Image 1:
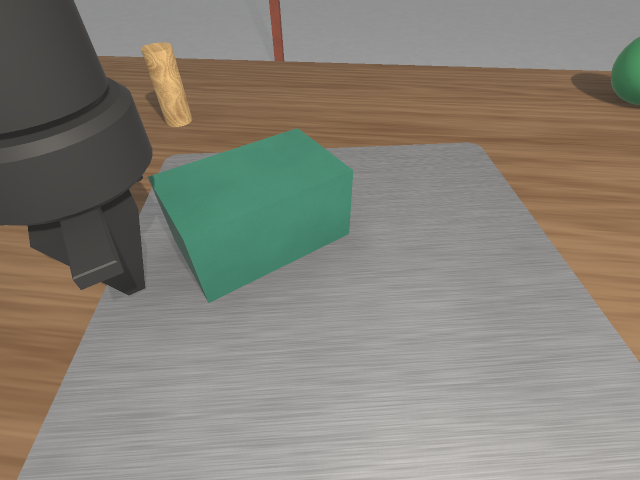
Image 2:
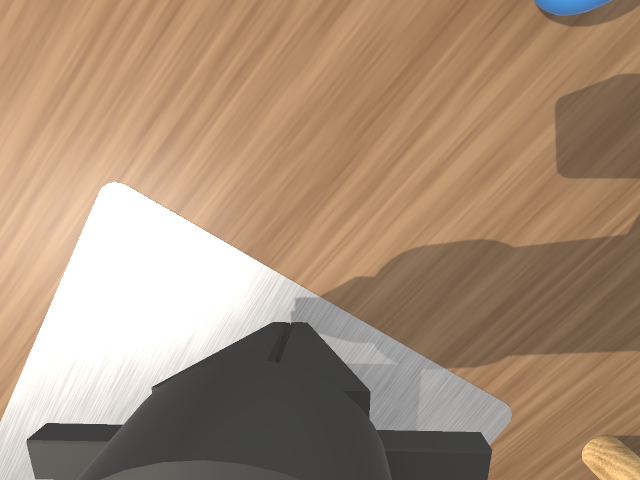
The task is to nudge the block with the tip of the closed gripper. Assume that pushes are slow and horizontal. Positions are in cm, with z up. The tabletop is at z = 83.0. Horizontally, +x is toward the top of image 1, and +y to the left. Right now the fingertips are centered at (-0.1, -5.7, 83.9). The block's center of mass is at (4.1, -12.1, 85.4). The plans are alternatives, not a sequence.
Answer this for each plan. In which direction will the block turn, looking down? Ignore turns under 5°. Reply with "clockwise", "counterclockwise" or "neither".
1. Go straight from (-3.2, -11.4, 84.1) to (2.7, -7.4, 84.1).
clockwise
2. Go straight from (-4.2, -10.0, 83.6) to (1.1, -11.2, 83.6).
clockwise
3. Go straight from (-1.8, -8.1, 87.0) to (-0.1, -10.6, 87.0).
counterclockwise
